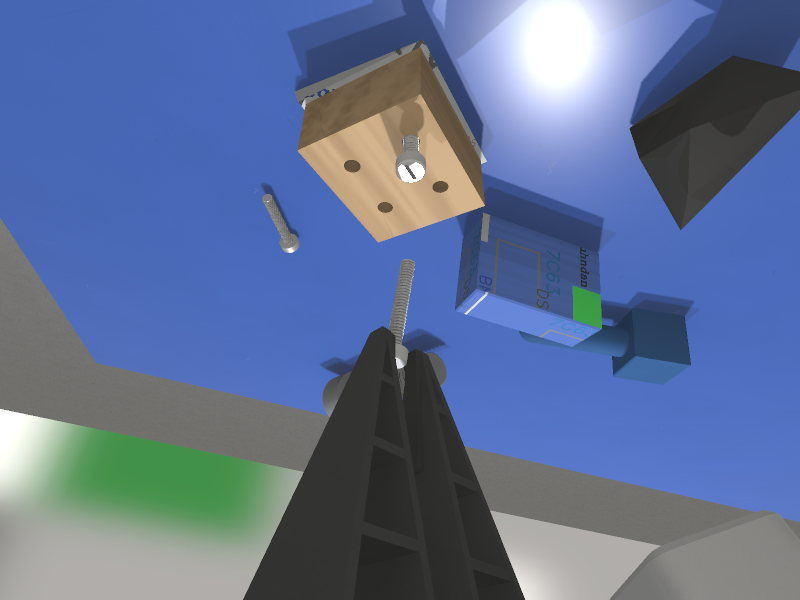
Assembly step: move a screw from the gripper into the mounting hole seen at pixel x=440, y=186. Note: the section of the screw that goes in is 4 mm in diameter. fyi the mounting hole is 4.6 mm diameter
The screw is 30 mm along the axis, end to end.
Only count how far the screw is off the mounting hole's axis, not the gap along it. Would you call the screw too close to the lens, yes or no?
No
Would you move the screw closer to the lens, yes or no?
Yes
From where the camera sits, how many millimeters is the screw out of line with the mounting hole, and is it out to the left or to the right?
9.2 mm, to the left
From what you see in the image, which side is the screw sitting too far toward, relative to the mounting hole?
The left
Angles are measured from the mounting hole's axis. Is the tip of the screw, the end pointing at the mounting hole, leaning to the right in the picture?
Yes
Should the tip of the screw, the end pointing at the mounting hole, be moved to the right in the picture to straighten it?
No
